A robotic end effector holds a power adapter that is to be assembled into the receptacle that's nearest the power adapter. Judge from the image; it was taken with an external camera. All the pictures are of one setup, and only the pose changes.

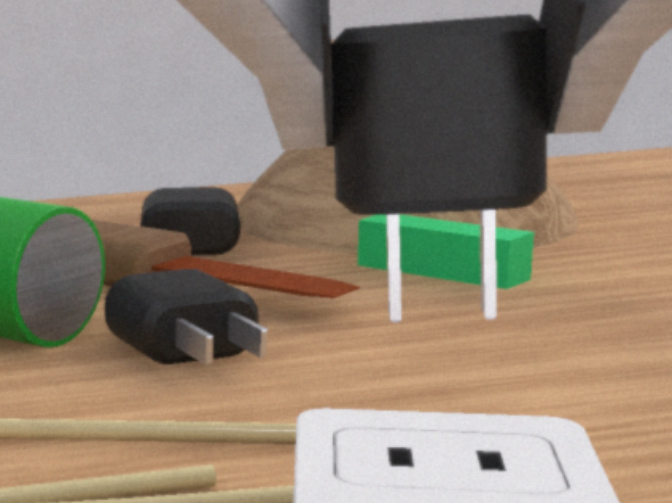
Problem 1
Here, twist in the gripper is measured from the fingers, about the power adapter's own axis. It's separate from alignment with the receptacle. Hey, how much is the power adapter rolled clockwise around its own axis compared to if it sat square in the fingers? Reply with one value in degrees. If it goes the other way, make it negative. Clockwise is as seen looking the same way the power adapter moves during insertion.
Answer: 0.0

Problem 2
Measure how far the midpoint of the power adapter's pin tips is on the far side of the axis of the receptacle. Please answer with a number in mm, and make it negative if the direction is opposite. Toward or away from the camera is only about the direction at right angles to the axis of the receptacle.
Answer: -2.9

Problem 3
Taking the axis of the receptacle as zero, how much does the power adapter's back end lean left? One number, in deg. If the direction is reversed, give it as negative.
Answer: 3.7

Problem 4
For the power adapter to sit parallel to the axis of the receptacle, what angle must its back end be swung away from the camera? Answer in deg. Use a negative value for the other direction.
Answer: -4.3

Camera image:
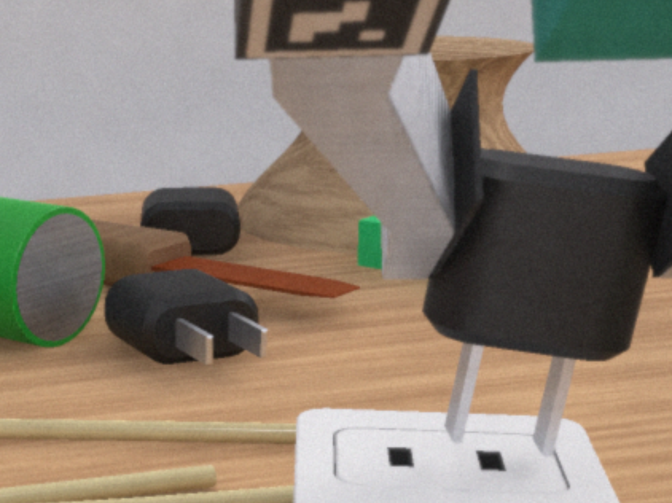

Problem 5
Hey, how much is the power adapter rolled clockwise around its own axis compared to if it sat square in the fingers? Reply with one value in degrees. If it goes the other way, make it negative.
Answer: 0.1

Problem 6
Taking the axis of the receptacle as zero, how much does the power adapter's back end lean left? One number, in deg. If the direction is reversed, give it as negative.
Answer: -8.6

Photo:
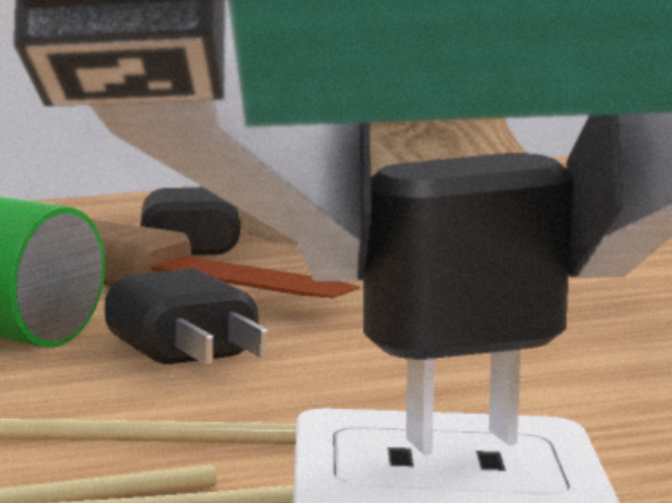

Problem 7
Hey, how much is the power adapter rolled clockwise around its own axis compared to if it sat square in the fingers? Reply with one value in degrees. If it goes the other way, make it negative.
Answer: -19.1

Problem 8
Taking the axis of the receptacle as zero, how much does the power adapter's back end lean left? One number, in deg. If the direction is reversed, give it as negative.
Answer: 1.5

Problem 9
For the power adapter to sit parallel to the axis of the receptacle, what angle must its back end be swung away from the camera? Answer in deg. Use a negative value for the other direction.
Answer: 2.2

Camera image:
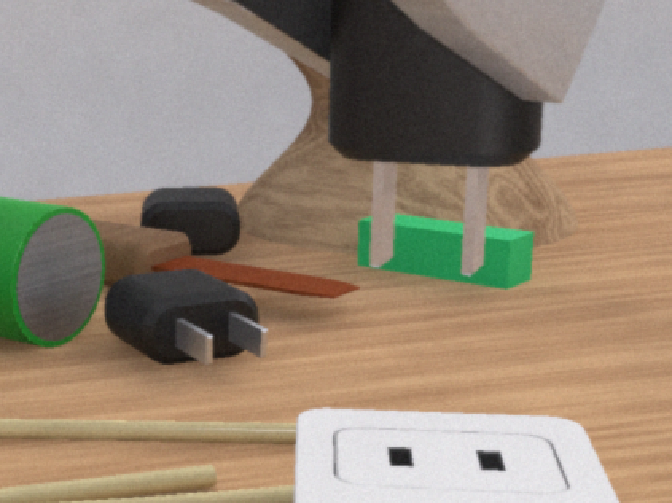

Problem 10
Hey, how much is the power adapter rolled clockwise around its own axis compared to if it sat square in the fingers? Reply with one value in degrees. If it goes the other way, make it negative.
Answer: -28.1

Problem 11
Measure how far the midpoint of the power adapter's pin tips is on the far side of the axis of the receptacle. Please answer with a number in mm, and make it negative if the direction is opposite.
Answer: -2.8

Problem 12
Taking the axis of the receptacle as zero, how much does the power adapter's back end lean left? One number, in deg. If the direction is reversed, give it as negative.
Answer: 0.0

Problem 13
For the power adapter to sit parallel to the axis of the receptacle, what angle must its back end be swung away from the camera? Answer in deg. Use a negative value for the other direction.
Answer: 0.0

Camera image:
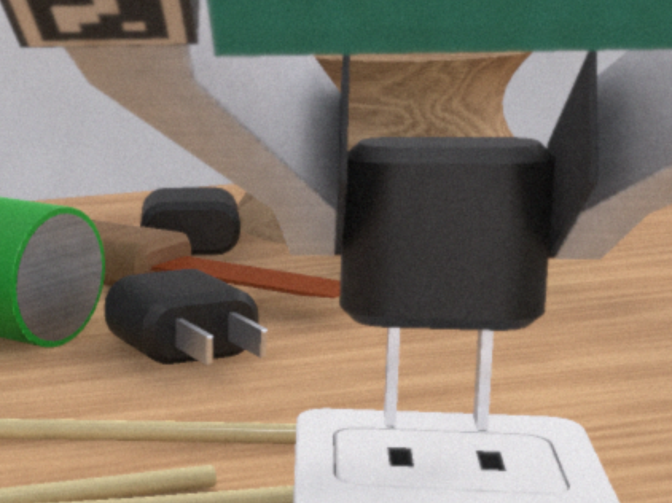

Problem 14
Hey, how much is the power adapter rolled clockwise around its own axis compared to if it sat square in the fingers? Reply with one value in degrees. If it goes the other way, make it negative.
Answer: 0.0

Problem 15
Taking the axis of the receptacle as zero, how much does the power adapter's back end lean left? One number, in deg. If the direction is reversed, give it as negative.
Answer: 0.1

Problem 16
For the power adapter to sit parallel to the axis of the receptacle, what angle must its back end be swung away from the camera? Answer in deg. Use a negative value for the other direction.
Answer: -1.9

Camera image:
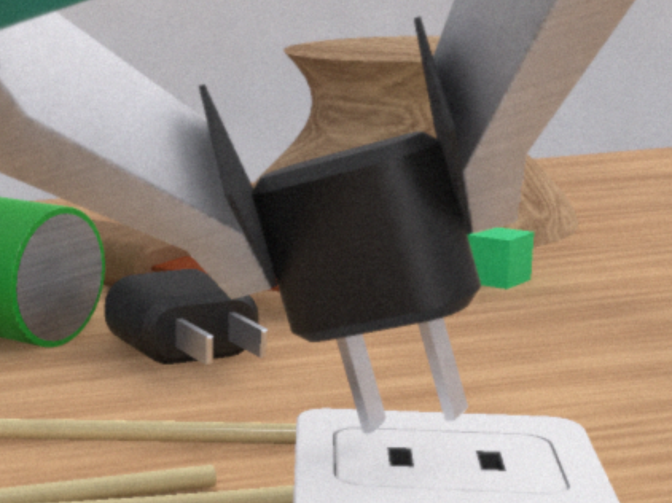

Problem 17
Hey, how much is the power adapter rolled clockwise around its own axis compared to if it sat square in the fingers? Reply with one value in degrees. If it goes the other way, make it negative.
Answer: 21.3

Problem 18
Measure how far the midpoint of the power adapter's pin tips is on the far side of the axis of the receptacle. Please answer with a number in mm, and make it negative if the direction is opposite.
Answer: 2.1

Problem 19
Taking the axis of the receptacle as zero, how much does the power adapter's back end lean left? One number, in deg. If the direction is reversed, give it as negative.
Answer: 17.3

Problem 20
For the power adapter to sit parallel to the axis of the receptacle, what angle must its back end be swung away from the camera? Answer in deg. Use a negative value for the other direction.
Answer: -4.3

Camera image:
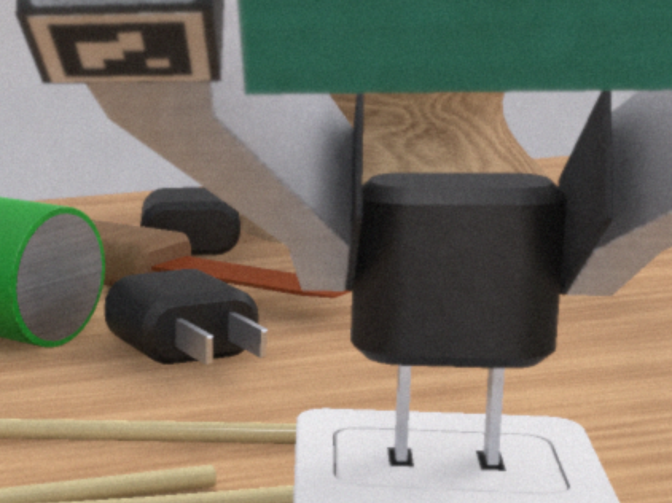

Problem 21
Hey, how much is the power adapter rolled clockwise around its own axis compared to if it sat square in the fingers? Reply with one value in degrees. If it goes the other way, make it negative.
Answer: 0.0

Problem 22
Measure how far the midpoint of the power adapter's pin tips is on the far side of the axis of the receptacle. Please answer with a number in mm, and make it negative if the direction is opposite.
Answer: 0.0

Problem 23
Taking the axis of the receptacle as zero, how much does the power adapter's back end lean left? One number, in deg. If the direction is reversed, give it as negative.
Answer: 0.0

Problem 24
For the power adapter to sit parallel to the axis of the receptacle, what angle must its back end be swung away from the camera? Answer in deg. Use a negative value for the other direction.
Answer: 0.0
